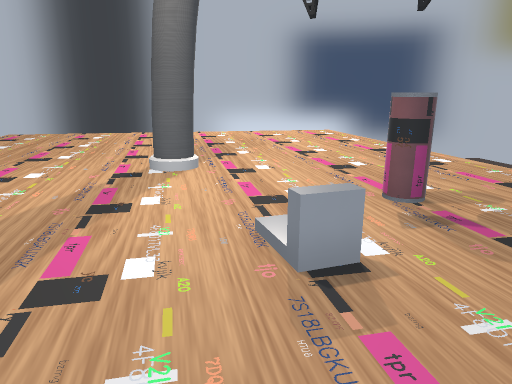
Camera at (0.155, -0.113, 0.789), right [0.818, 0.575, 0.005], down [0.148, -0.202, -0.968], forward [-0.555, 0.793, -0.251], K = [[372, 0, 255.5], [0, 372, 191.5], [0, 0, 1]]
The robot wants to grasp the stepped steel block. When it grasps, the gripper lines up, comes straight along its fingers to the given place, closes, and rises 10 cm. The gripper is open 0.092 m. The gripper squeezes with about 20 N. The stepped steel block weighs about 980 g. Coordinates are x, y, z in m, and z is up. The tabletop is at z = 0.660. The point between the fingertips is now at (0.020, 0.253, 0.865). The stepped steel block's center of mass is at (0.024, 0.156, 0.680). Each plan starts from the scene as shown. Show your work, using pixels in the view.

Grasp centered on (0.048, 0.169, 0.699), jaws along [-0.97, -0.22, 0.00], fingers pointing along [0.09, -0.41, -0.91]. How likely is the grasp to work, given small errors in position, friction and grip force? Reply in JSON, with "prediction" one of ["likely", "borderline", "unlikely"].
Open fingertips: (291, 203) and (405, 216)
Their height above the table: 0.039 m
Way in: clear.
The fingers overlap it by 0.014 m from their tips.
They meet a corner or a slope.
That's too steep for friction to hold.
Answer: {"prediction": "unlikely"}

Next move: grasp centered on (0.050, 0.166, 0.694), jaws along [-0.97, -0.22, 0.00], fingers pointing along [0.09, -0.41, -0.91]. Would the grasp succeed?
Open fingertips: (292, 210) and (407, 224)
Their height above the table: 0.034 m
Way in: clear.
The fingers overlap it by 0.021 m from their tips.
They meet a corner or a slope.
That's too steep for friction to hold.
Answer: No.

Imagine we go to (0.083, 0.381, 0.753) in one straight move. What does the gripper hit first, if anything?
Path of the gripper's tip: (363, 12) to (445, 128)
Height above the table: 0.205 m to 0.093 m
After 0.156 m, a finger hits the can at (394, 92).
Answer: The can

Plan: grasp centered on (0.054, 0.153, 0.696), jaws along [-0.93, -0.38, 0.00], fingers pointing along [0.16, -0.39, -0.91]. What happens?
Open fingertips: (286, 215) and (407, 224)
Their height above the table: 0.036 m
Way in: clear.
The fingers overlap it by 0.029 m from their tips.
Width at the pads: 0.042 m
Once gripped, the pads press on it about 20° from head-on.
Weight: about 980 g
Center of mass: (311, 229)
That's more twist than the pads can resist.
Answer: It swings in the fingers, since they grip too far from its center of mass.

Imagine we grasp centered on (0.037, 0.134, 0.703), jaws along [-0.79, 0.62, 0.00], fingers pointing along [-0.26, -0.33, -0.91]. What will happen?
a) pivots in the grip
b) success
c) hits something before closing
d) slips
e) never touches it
Open fingertips: (292, 198) and (346, 234)
Their height above the table: 0.043 m
Way in: clear.
The fingers overlap it by 0.022 m from their tips.
Width at the pads: 0.021 m
Once gripped, the pads press on it head-on.
Weight: about 980 g
Center of mass: (311, 229)
The pads can hold that.
Answer: b
